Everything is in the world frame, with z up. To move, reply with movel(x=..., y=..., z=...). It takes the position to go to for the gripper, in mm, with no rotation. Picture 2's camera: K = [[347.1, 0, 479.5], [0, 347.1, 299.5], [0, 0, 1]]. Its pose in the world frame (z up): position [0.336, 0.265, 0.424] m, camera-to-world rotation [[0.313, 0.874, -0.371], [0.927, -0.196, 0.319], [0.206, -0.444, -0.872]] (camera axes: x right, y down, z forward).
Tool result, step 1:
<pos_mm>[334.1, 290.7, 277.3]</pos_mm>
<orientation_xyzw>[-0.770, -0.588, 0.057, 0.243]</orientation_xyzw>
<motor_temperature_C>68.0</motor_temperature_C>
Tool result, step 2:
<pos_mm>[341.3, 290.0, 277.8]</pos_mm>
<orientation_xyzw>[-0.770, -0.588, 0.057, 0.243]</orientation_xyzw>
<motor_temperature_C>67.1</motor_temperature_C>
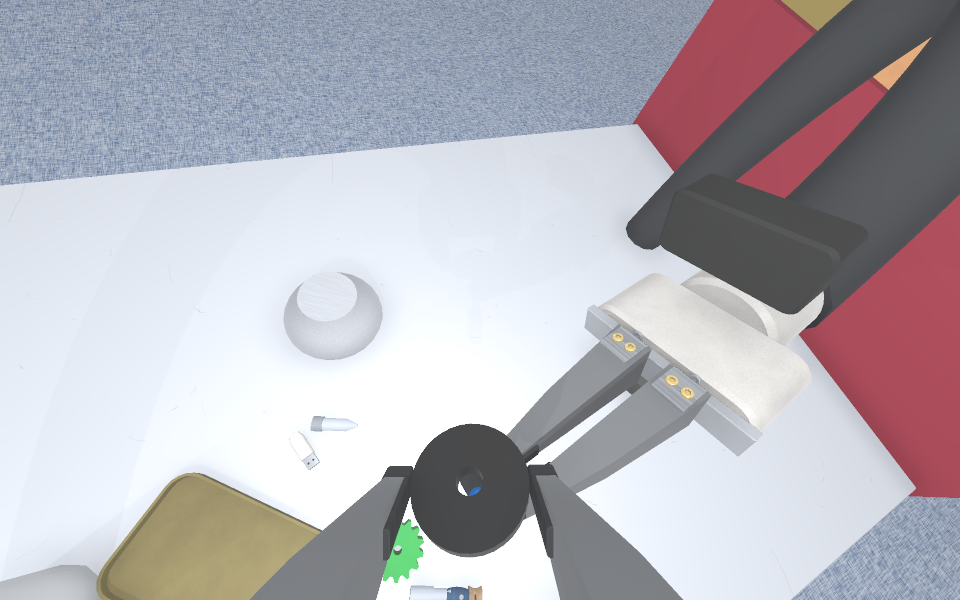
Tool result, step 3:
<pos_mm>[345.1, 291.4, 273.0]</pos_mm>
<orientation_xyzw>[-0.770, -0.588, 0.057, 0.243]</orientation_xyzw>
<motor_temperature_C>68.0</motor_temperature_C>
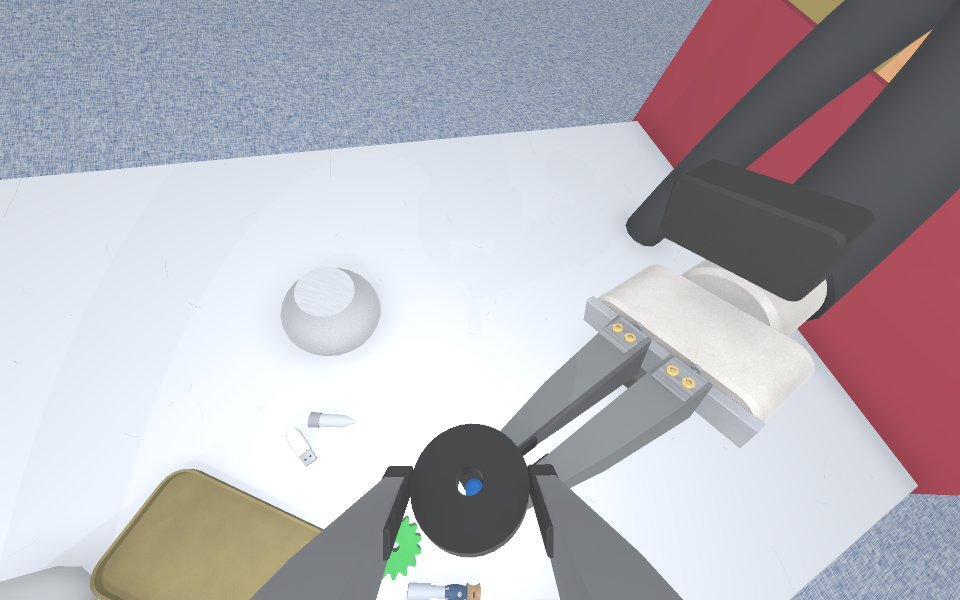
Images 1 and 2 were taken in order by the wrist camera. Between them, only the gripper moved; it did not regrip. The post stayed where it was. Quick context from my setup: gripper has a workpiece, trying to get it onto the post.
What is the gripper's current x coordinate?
345.1 mm

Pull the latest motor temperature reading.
68.0 C

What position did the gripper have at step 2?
[341.3, 290.0, 277.8]
